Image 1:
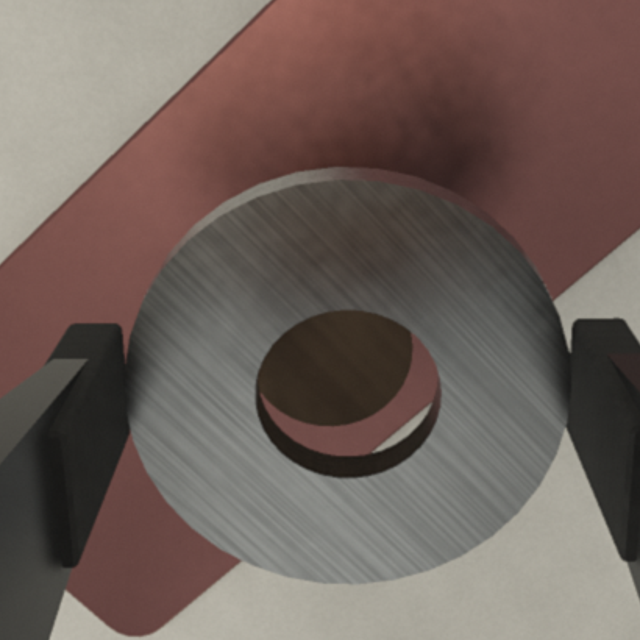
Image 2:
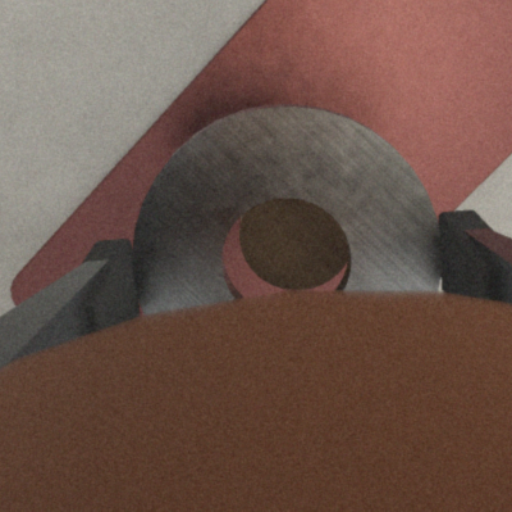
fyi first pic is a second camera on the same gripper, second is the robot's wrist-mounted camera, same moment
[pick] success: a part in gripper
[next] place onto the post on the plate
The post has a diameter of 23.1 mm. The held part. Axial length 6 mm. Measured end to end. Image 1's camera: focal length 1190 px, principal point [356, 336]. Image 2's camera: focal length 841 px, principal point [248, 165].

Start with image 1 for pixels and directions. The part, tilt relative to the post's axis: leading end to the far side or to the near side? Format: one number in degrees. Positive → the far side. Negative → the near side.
-3
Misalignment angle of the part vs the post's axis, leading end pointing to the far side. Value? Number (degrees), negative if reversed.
-3
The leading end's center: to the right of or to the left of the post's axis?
Right
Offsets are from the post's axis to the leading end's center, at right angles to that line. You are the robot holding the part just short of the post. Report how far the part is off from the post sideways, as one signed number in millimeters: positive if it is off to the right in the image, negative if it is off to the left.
+2.5 mm
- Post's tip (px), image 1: [329, 350]
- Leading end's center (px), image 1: [347, 376]
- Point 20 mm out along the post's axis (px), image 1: [327, 408]
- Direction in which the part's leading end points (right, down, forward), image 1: [-0.01, -0.39, 0.92]
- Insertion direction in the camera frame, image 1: [-0.01, -0.34, 0.94]
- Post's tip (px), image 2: [297, 235]
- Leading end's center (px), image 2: [285, 252]
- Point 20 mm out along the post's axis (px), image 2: [301, 269]
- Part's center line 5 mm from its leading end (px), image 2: [286, 260]
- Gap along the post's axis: 9.9 mm
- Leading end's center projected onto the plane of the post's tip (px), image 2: [284, 237]
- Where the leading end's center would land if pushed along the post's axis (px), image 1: [347, 349]
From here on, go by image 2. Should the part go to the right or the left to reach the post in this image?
The right
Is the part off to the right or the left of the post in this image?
The left
